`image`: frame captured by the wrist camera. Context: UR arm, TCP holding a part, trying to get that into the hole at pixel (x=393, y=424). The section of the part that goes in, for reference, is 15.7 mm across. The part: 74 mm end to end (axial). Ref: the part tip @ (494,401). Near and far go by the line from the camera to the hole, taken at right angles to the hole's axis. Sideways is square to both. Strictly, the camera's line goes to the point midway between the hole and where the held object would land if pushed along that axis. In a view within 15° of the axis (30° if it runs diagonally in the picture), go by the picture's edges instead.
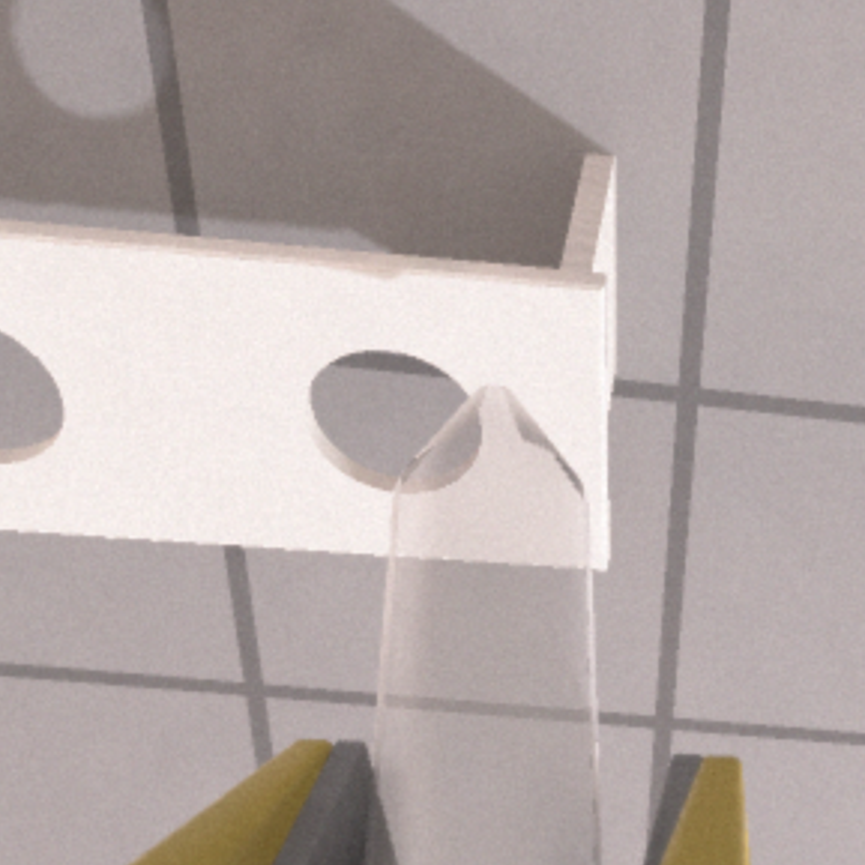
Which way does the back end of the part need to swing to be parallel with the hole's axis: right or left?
Left

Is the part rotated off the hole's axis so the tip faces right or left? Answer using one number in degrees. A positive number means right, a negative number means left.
-8

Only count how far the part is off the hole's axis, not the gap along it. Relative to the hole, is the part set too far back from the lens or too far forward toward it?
Too far forward toward the lens, 13.5 mm.

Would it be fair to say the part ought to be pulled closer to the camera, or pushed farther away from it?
pushed

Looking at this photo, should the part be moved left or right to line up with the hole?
It should be moved left.

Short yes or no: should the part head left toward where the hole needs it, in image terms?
Yes

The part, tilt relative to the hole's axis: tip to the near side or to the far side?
Near side

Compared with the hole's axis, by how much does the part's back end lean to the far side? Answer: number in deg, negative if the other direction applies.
2
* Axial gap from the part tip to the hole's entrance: 10.6 mm
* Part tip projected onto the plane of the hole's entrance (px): (510,337)
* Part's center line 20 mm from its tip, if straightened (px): (459,543)
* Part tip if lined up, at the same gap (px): (372,490)
